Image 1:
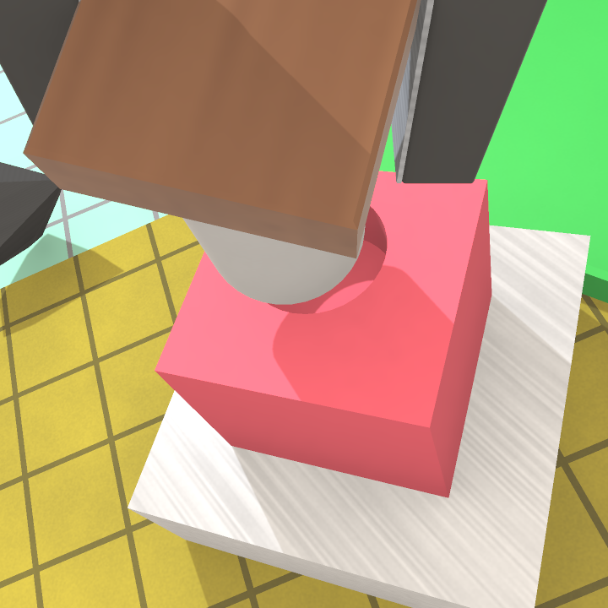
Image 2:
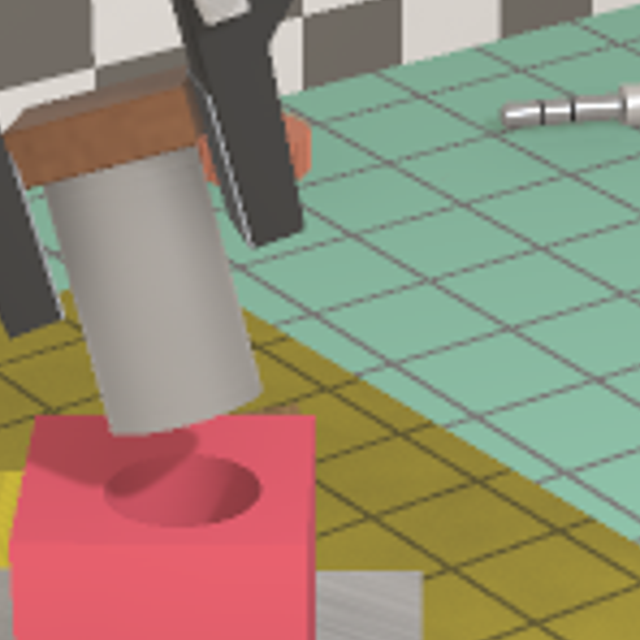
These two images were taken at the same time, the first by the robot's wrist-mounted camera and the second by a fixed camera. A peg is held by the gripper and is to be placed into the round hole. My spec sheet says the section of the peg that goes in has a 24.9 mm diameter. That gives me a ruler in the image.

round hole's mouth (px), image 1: (314, 249)
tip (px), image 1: (284, 226)
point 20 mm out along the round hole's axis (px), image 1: (283, 175)
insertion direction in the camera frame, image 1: [0.24, 0.49, 0.84]
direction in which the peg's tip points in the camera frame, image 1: [0.06, 0.22, 0.97]
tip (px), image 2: (186, 409)
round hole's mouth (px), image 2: (182, 490)
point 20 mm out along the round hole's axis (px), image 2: (179, 377)
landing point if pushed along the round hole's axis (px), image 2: (188, 478)
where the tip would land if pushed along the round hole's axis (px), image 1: (303, 268)
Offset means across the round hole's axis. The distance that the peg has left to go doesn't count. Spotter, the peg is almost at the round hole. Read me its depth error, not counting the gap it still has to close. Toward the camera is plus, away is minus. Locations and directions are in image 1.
+3 mm
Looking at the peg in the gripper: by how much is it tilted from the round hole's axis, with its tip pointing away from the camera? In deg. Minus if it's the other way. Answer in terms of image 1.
20
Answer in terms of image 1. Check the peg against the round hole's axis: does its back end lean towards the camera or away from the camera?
towards
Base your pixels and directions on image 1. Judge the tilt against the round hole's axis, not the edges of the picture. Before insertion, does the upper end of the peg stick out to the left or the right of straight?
right
